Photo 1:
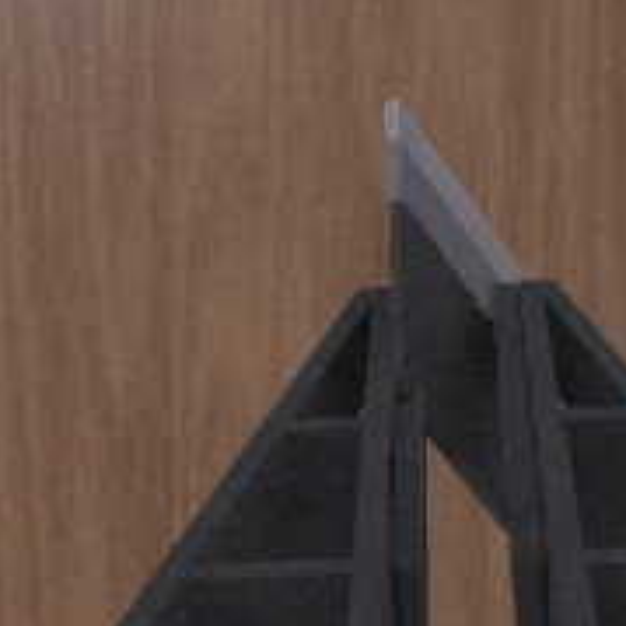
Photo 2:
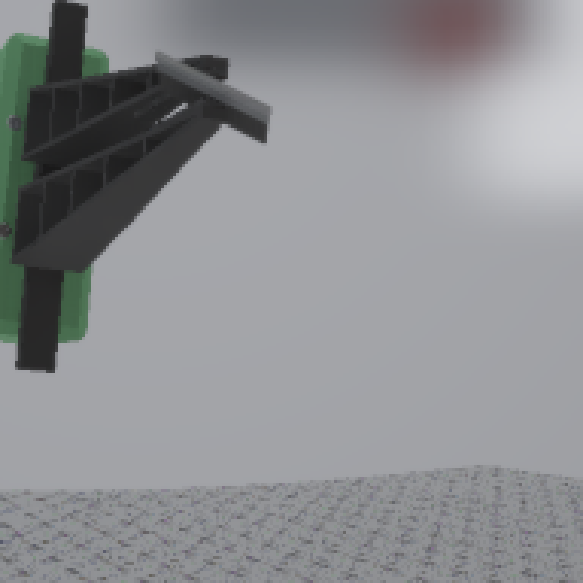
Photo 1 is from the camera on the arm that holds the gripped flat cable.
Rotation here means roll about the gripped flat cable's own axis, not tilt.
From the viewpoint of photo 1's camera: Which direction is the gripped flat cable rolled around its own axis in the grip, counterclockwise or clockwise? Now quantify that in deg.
counterclockwise, 25 deg

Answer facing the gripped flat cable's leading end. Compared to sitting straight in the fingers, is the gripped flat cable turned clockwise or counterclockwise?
clockwise

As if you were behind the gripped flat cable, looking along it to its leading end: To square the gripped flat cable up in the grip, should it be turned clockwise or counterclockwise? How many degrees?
clockwise, 25 deg

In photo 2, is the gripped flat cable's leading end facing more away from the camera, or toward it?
toward
